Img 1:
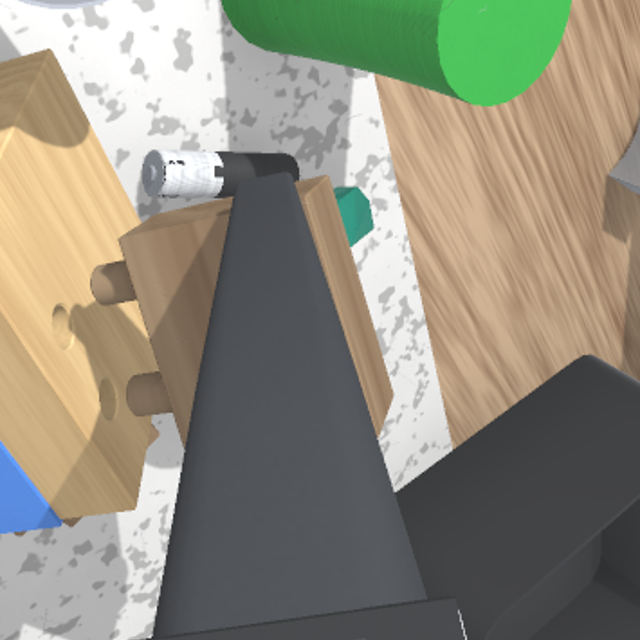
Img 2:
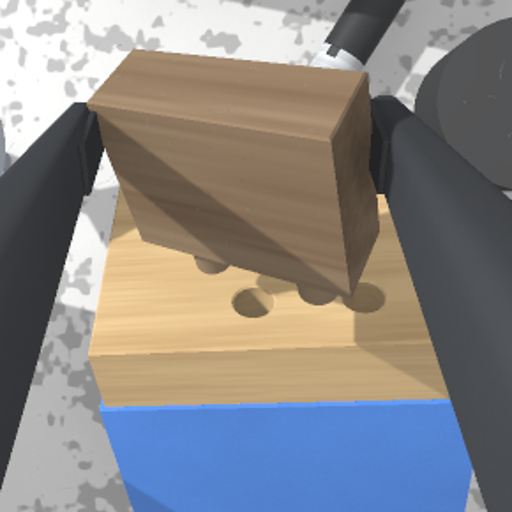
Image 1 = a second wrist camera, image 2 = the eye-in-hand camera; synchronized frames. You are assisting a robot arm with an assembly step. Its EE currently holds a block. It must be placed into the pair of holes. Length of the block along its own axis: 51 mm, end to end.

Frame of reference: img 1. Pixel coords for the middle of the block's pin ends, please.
(117, 341)
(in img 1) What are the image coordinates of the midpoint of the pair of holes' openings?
(87, 363)
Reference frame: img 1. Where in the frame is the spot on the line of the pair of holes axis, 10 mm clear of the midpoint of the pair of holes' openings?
(129, 356)
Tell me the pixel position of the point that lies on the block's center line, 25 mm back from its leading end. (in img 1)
(226, 322)
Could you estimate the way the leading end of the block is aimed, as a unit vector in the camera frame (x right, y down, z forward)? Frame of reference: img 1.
[-0.88, 0.24, 0.40]
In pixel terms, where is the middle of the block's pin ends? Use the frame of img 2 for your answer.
(264, 275)
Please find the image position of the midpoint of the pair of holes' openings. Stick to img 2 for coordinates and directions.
(307, 298)
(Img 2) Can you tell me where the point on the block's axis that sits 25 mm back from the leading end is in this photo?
(244, 193)
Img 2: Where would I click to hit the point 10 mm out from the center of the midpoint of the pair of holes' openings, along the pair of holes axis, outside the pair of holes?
(306, 266)
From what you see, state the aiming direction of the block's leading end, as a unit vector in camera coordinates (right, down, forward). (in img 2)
[0.27, 0.72, 0.63]
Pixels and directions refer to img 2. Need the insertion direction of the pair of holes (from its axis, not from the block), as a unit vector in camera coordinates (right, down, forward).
[0.17, 0.80, 0.57]
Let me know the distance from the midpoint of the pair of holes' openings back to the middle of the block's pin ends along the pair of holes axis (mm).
12
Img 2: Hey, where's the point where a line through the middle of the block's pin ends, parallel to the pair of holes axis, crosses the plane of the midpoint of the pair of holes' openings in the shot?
(268, 313)
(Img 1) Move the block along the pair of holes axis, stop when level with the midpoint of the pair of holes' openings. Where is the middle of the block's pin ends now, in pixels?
(65, 350)
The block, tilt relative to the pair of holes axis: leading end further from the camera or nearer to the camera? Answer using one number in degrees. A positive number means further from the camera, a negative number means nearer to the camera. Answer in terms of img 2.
6.4
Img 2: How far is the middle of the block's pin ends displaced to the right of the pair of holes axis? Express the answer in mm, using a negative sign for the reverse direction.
-9
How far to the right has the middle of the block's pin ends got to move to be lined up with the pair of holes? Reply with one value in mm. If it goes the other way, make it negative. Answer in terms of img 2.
9
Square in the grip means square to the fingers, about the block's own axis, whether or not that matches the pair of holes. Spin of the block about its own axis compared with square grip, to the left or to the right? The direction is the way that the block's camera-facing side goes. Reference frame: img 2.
left
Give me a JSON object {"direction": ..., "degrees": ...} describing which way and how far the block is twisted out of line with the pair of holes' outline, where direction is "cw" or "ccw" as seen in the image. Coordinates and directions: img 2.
{"direction": "cw", "degrees": 27.0}
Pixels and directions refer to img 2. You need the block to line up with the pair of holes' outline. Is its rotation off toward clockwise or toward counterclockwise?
It's off toward clockwise.
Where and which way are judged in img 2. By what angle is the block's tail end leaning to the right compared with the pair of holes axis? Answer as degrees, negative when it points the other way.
-5.2
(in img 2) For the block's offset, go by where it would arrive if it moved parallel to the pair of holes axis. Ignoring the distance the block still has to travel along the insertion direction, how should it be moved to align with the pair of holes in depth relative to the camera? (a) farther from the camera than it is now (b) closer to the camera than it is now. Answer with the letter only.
a
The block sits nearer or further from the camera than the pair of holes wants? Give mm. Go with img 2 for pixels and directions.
Nearer, 4 mm.
